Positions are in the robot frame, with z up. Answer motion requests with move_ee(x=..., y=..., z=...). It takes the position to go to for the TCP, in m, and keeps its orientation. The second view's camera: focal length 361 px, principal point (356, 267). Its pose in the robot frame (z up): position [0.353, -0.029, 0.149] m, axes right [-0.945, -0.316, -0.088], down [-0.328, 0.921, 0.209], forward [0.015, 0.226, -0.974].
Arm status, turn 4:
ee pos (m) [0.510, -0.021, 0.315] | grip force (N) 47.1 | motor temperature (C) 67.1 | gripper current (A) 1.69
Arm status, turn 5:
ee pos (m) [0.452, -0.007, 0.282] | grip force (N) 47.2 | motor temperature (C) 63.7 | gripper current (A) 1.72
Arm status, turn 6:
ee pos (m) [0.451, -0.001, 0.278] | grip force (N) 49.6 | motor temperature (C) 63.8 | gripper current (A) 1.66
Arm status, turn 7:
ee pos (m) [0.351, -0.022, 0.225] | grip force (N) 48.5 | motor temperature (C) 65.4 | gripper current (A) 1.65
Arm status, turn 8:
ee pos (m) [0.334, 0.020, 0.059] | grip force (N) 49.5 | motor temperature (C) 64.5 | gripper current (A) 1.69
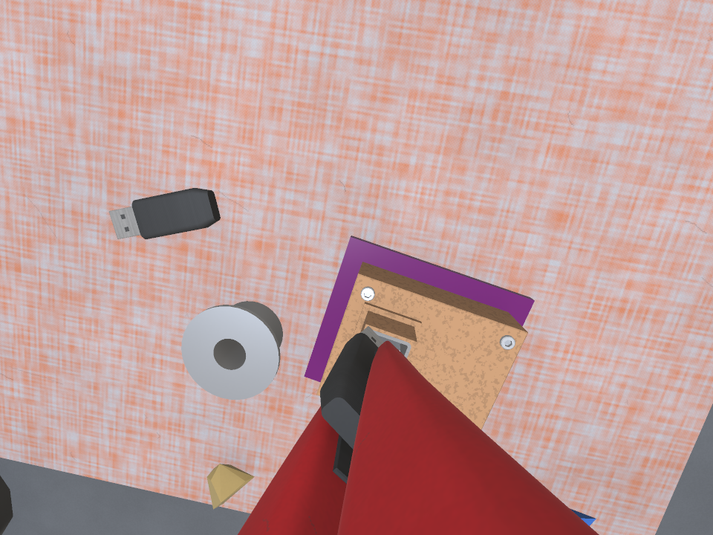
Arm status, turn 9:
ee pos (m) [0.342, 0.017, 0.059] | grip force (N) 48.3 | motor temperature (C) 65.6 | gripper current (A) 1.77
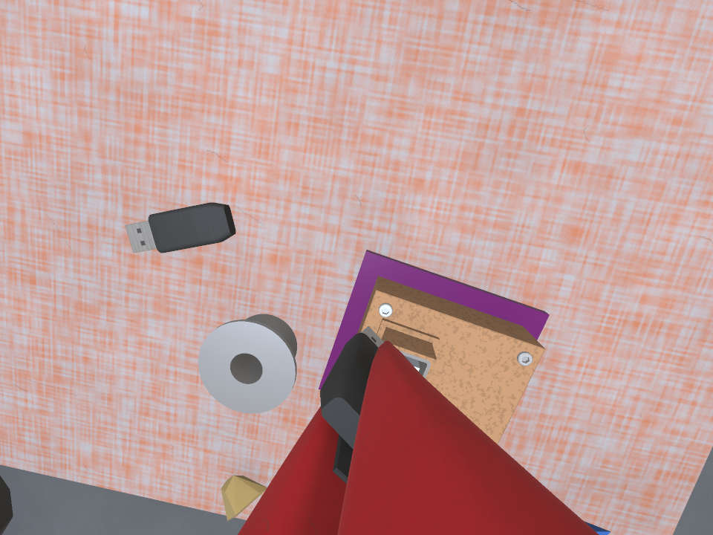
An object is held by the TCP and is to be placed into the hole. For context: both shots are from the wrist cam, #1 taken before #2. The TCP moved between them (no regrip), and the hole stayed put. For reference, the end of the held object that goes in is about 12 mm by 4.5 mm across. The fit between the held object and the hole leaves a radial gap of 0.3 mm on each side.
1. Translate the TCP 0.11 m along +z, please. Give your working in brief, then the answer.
Now at [0.342, 0.017, 0.059]
Move by [0.000, 0.000, 0.110]
x: 0.342 + 0.000 = 0.342
y: 0.017 + 0.000 = 0.017
z: 0.059 + 0.110 = 0.169
Answer: move_ee(x=0.342, y=0.017, z=0.169)
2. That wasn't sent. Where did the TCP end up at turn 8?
[0.334, 0.020, 0.059]
